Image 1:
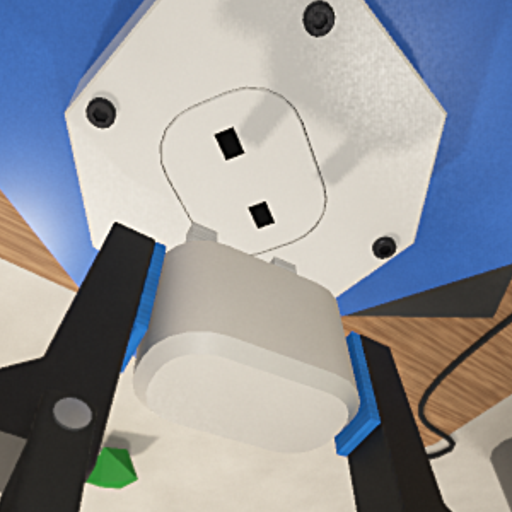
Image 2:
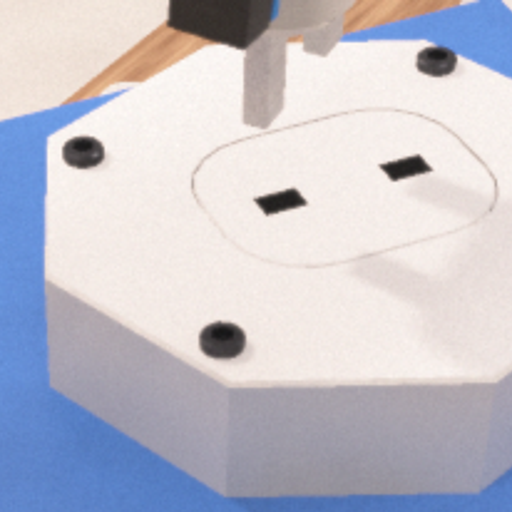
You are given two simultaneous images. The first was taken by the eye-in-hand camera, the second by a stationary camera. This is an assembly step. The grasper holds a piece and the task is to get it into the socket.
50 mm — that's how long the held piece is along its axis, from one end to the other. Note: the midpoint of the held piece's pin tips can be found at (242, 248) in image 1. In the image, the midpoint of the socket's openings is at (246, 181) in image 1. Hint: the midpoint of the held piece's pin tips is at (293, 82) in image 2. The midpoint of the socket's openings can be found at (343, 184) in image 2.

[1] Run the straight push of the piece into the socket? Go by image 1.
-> No. Roll the piece 40° clockwise, as seen from its tail end. Shift the piece 0.20 cm right and 0.86 cm to the near side. Then guide it straight in.
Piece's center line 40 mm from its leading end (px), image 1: (248, 369)
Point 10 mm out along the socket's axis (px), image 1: (247, 201)
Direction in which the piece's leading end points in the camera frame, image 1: [-0.05, -0.69, 0.73]
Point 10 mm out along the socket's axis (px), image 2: (348, 129)
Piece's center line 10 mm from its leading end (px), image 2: (296, 22)
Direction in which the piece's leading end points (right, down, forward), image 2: [0.03, 0.68, 0.73]
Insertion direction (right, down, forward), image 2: [0.03, 0.68, 0.73]
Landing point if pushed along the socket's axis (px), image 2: (287, 180)
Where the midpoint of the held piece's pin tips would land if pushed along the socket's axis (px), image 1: (240, 210)
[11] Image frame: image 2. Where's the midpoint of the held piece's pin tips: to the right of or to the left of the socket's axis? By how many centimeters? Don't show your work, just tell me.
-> Left, 0.88 cm
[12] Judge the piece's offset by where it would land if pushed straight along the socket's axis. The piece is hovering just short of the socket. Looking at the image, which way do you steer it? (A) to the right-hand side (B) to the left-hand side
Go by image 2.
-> A
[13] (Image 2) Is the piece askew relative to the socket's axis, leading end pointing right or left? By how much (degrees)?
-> 0°
